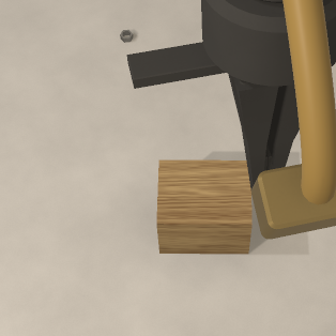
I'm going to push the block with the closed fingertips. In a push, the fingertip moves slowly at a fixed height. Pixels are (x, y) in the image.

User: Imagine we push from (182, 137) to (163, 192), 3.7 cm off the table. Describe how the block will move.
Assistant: It slides, and turns counterclockwise by about 30° (seen from above).
